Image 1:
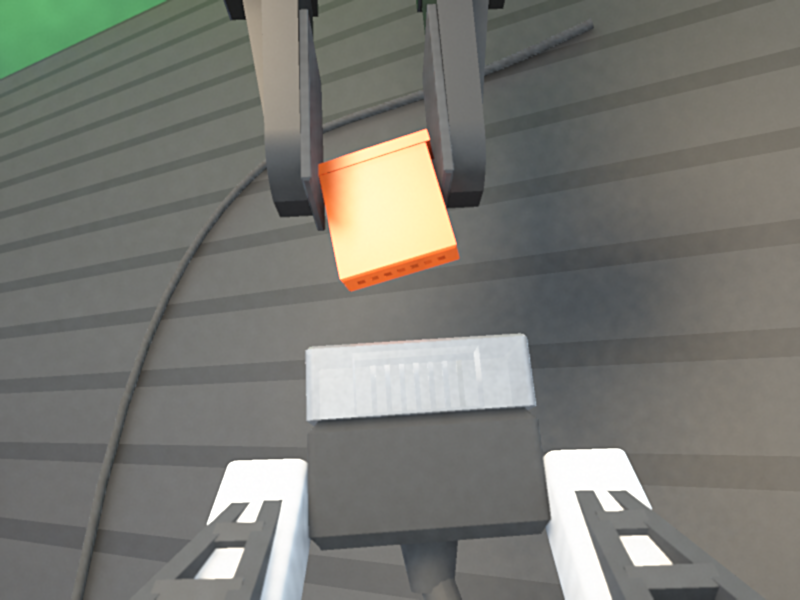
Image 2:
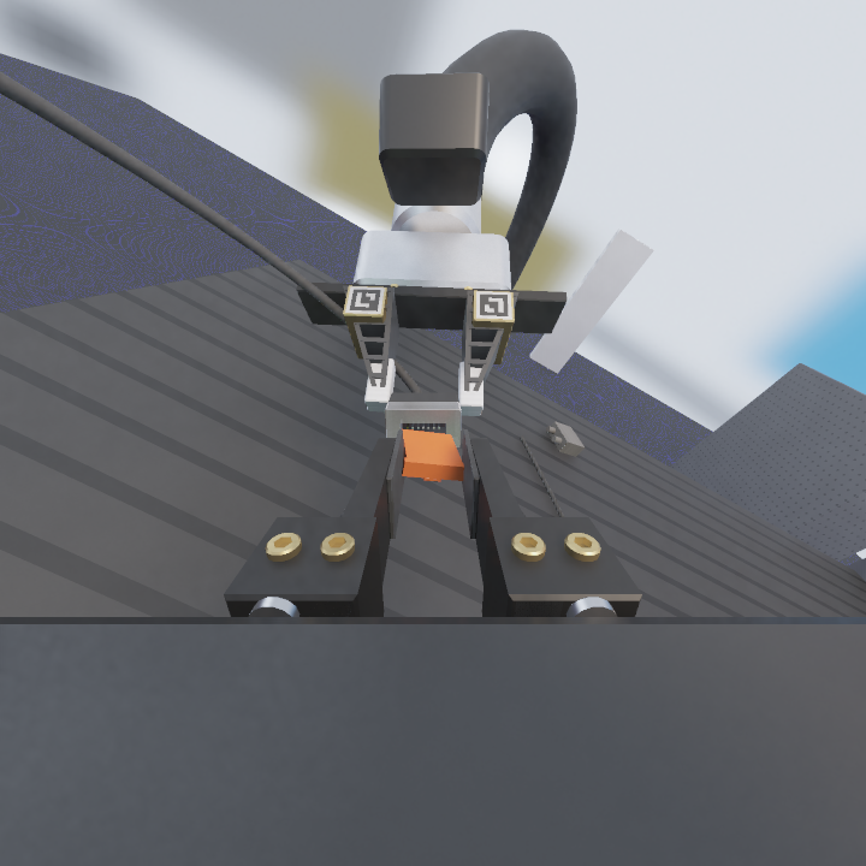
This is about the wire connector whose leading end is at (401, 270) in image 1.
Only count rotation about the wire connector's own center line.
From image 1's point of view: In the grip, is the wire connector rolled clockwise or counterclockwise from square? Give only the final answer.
Counterclockwise
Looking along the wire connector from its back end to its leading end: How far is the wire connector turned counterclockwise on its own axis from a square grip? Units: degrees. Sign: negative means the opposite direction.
-12
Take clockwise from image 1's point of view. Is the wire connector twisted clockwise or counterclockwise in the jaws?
Counterclockwise
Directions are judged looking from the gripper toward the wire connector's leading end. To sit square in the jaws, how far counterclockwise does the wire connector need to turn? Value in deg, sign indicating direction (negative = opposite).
12
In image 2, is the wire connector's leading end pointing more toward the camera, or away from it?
Away
